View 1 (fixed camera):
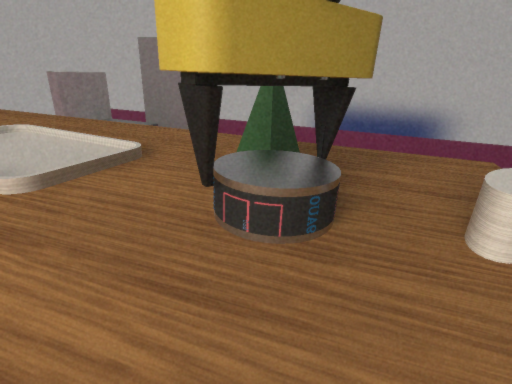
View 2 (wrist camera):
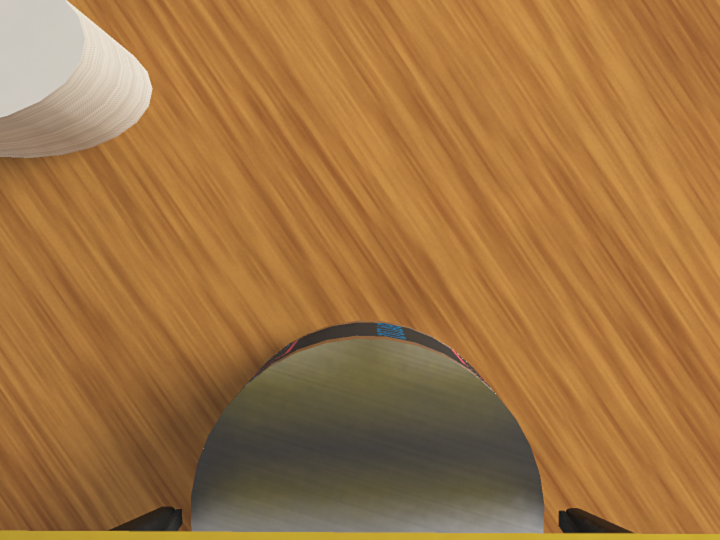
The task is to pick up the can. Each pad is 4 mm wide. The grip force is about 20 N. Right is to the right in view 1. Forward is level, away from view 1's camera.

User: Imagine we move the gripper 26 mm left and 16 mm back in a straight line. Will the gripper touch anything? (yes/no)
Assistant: yes
